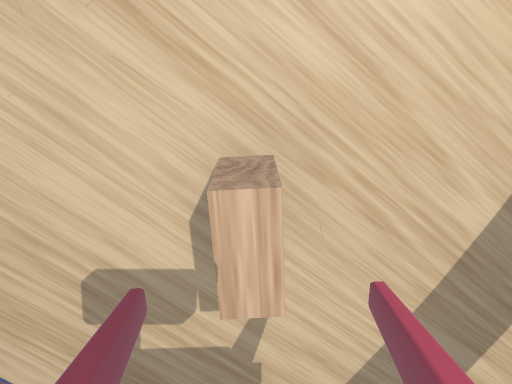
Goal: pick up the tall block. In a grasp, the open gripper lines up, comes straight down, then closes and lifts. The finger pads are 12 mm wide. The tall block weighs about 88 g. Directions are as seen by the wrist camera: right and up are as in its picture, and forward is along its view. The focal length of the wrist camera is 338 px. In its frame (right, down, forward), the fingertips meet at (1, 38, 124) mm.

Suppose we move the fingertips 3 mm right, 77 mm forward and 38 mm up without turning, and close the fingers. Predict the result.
It's held firmly, and lifts cleanly.

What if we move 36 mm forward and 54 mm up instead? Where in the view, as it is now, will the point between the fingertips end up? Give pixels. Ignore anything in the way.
(257, 159)

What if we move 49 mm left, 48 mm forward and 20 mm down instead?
(160, 307)
